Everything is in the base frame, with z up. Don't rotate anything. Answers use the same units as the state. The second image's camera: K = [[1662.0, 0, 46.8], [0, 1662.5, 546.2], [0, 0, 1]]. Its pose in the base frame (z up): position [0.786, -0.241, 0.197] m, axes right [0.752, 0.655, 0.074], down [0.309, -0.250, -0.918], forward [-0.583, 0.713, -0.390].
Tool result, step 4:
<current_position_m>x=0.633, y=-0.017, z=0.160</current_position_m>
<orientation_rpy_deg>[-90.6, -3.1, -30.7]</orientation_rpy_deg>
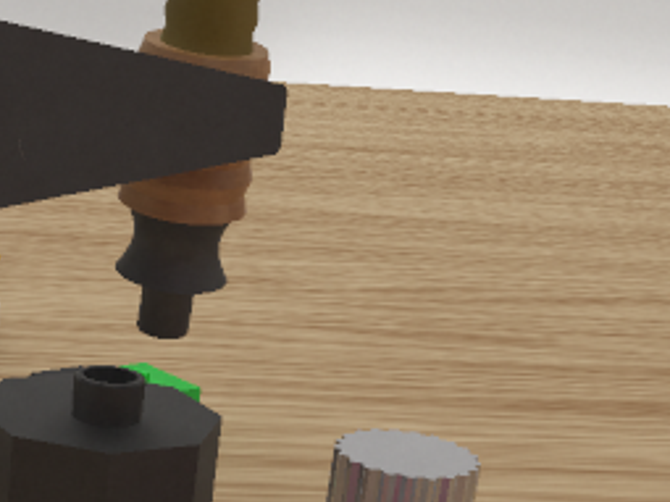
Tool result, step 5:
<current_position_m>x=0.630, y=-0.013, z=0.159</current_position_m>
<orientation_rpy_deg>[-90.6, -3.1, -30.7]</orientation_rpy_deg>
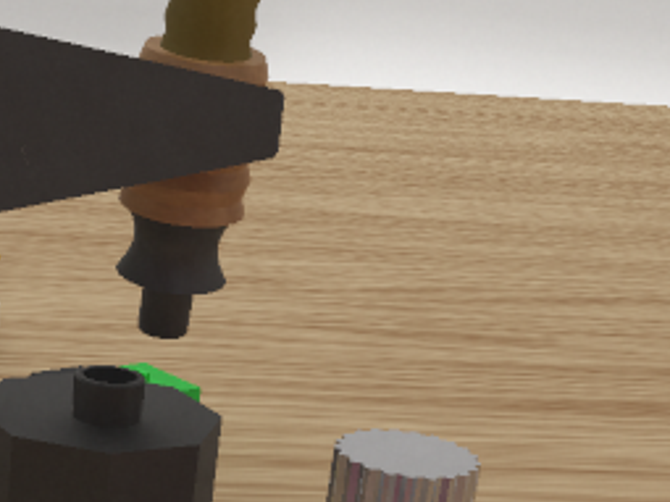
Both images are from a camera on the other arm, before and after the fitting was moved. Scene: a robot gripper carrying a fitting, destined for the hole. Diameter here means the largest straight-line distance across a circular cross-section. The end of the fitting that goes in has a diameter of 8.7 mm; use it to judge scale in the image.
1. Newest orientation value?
[-90.6, -3.1, -30.7]
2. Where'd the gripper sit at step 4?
x=0.633, y=-0.017, z=0.160
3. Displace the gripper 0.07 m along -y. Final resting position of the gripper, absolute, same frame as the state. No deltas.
x=0.630, y=-0.083, z=0.159
